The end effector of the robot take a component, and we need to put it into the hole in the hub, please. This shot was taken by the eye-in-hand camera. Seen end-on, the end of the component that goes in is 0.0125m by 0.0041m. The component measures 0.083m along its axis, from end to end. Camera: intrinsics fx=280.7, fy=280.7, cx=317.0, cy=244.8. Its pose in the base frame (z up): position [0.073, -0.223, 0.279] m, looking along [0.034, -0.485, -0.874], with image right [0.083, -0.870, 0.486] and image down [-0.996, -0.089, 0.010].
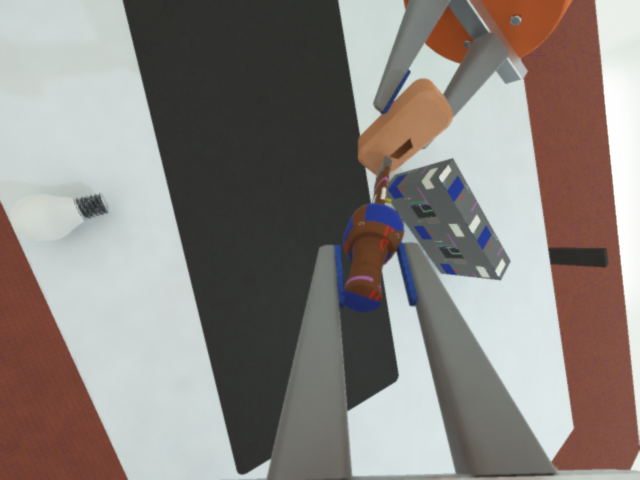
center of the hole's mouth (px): [402, 150]
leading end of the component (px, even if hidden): [384, 165]
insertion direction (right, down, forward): [0.09, -0.76, 0.65]
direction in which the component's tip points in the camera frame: [0.25, -0.69, 0.68]
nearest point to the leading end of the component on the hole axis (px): [402, 152]
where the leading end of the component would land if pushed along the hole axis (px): [384, 164]
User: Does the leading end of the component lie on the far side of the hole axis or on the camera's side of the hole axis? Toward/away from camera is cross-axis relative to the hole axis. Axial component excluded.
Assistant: far side
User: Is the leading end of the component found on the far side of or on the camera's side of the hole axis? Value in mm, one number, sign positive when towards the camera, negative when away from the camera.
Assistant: -5.5
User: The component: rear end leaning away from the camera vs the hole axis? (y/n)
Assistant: no
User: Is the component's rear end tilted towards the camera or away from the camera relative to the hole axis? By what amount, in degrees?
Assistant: towards, 7°
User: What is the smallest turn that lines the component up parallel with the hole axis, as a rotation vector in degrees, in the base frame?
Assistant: [6, 1, 8]
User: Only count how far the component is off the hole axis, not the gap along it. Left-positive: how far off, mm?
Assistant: 9.2 mm
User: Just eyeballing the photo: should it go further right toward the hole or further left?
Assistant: It should go further right.
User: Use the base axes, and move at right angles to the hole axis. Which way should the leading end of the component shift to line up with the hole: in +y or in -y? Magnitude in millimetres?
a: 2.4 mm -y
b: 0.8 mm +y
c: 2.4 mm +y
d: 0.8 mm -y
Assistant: a
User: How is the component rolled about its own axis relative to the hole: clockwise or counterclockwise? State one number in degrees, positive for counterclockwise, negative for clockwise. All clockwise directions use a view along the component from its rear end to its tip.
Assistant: 26
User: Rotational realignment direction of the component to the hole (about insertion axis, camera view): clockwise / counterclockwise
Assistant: clockwise
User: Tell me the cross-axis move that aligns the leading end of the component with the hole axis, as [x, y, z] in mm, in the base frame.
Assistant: [5.1, -2.4, 9.1]
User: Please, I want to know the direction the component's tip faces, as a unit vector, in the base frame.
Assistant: [0.73, -0.49, -0.48]
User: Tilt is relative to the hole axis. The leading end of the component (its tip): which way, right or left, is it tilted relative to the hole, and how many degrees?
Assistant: Right, 8°
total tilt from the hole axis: 10°
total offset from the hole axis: 10.7 mm
